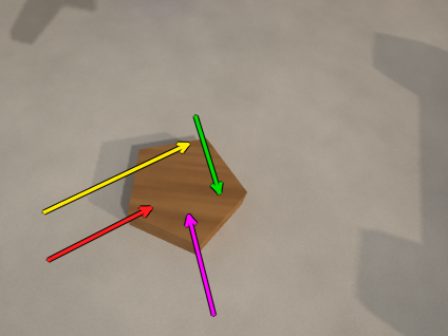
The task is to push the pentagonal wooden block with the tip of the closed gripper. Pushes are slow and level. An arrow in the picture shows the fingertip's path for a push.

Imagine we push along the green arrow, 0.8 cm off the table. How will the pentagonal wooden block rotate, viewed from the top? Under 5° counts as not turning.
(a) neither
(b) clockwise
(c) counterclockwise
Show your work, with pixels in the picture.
The push goes from [195, 116] to [219, 192].
In the picture, it goes mostly down.
The center of mass is at [183, 191].
The push's line passes right of the center of mass.
Pushing down, right of the center of mass, turns it clockwise.
Answer: b
